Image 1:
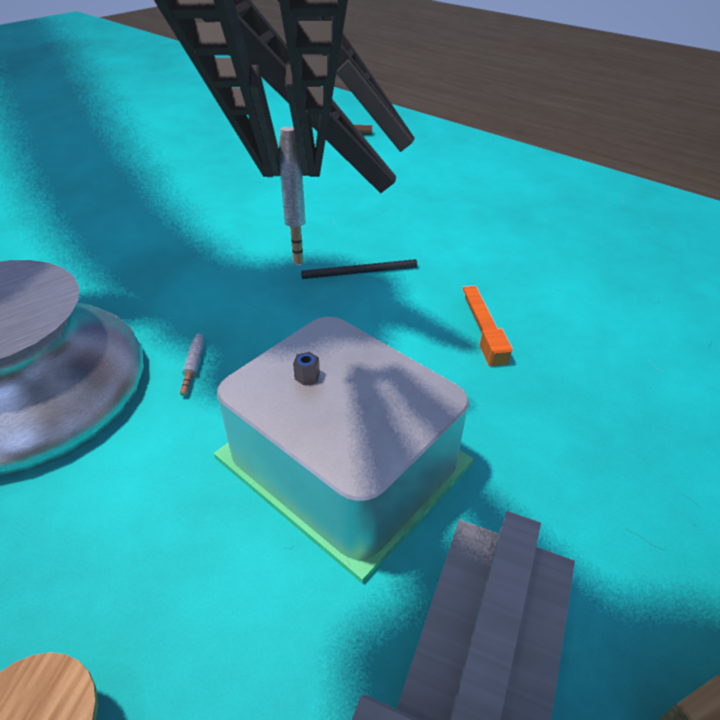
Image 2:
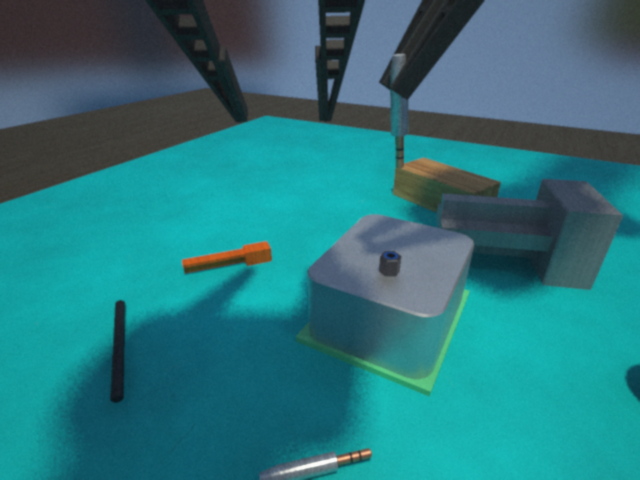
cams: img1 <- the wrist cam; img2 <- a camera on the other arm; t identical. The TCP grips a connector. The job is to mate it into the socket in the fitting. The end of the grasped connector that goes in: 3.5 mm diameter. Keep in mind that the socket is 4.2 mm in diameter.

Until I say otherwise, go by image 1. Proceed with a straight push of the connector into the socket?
Not yet. Swing the connector's back end 7 degrees toward the viewer, pivoting on its tip. Then slide it straight in.
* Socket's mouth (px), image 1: (306, 359)
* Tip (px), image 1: (298, 263)
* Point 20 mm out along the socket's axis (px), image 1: (302, 318)
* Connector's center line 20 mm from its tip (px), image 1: (293, 204)
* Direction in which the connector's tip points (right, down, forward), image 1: [0.01, 0.81, 0.58]
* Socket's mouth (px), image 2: (390, 255)
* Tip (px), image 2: (399, 167)
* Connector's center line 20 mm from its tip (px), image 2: (399, 118)
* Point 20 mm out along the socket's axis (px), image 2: (394, 217)
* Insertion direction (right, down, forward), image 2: [-0.01, 0.86, 0.51]
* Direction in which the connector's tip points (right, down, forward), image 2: [0.11, 0.83, 0.55]
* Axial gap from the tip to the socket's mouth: 43 mm
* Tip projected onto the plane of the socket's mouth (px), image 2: (390, 255)
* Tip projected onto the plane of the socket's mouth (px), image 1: (305, 359)
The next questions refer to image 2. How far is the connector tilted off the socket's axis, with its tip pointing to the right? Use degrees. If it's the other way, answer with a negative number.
6
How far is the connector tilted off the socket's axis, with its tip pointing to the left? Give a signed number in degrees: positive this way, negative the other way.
-6
